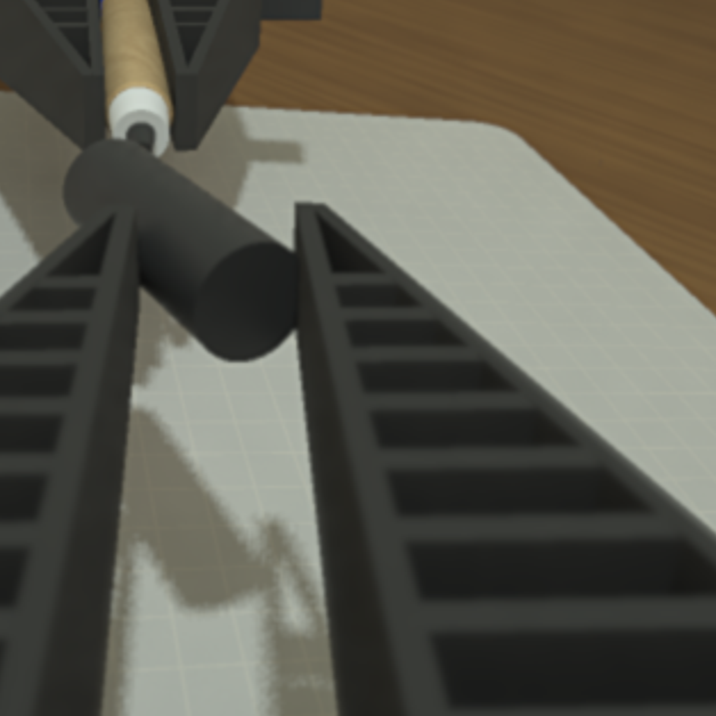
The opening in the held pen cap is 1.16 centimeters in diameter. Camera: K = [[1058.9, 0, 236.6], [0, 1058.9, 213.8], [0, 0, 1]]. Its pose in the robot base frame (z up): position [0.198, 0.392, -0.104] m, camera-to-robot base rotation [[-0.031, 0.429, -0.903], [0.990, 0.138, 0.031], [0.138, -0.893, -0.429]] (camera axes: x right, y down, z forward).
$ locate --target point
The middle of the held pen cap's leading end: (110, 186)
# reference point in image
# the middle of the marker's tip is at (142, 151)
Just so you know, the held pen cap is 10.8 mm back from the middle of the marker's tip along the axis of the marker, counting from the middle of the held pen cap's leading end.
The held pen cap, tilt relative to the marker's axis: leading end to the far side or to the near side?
far side
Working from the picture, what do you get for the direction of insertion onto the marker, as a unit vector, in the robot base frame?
[-0.99, -0.15, -0.02]
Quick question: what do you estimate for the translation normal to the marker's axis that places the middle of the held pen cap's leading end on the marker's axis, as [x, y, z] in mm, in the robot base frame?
[-0.8, 5.1, 2.0]
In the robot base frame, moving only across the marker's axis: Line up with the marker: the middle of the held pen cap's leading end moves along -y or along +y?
+y
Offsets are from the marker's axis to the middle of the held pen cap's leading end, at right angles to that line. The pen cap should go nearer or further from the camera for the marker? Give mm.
Nearer, 1.1 mm.
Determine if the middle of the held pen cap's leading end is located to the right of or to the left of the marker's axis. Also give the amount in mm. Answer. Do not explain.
left, 5.4 mm
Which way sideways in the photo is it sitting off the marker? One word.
left
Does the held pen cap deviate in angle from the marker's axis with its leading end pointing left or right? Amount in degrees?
left, 21°
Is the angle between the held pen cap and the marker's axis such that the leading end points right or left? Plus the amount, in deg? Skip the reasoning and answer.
left, 21°
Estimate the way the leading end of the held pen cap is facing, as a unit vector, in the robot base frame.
[-0.86, -0.49, -0.12]
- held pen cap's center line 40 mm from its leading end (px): (235, 288)
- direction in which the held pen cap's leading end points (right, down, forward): [-0.47, -0.33, 0.82]
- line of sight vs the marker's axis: 22°
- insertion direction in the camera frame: [-0.12, -0.42, 0.90]
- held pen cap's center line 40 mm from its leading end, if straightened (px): (115, 323)
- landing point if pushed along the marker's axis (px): (109, 159)
